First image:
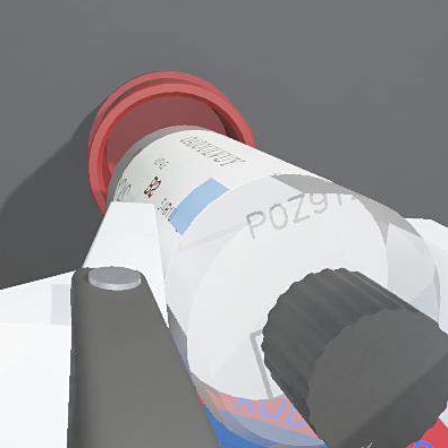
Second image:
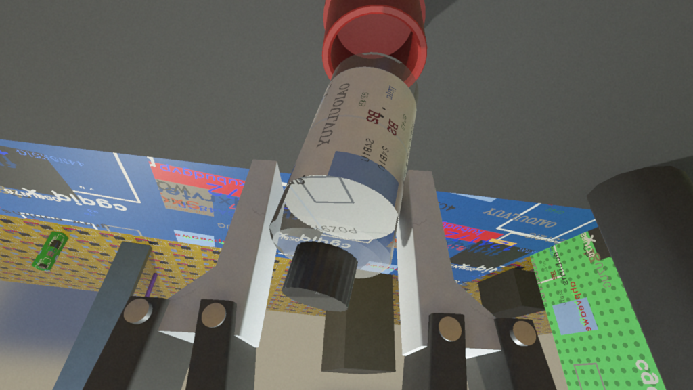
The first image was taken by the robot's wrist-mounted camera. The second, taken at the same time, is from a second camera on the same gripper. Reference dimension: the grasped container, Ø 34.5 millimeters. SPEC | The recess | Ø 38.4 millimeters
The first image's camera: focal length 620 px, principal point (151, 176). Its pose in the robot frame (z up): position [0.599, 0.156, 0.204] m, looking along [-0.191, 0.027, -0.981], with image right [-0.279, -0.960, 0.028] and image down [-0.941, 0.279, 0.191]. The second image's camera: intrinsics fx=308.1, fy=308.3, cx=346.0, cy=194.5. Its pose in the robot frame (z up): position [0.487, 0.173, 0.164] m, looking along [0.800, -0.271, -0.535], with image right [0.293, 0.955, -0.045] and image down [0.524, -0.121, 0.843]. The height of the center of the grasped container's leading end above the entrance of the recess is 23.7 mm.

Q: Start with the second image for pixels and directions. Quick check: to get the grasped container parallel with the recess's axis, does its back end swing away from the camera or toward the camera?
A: Away
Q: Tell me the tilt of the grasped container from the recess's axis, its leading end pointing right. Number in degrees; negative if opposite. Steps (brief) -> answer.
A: Leading end at (374, 90)
50 mm back along its center line: (344, 194)
If it were straight, that would be at (375, 199)
The difference has a component of 30.2 px left
At about 3.27 px/mm, that's 30.2 / 3.27 = 9.2 mm
Its back end leans asin(9.2 / 50) = 11° that way, so its leading end points right
Answer: 11
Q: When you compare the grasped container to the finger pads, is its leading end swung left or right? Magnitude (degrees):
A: Right, 11°
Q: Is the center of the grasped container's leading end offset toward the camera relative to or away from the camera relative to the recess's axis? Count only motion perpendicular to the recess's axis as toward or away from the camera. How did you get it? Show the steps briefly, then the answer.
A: Leading end at (374, 90), recess at (373, 60)
Gap along the axis ≈ 23.7 mm
Pushed straight in, it lands at (374, 54)
Its miss has a component of 5.6 px toward the camera
Scale that way ≈ 2.09 px/mm
Offset = 5.6 / 2.09 = 2.7 mm
Answer: Toward
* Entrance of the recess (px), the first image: (173, 168)
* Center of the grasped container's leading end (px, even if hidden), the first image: (179, 198)
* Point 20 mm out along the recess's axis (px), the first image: (178, 183)
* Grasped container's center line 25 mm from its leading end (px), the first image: (212, 228)
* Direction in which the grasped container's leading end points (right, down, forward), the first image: [-0.21, -0.20, 0.96]
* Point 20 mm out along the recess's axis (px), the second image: (373, 90)
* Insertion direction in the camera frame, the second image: [0.05, -0.84, 0.54]
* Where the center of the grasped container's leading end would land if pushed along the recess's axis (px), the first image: (173, 178)
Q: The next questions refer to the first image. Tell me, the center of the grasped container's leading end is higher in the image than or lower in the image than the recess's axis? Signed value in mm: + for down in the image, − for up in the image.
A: 2.7
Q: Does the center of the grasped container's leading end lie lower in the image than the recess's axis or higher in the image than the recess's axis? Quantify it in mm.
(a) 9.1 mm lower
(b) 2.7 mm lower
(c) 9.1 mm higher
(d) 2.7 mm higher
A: b
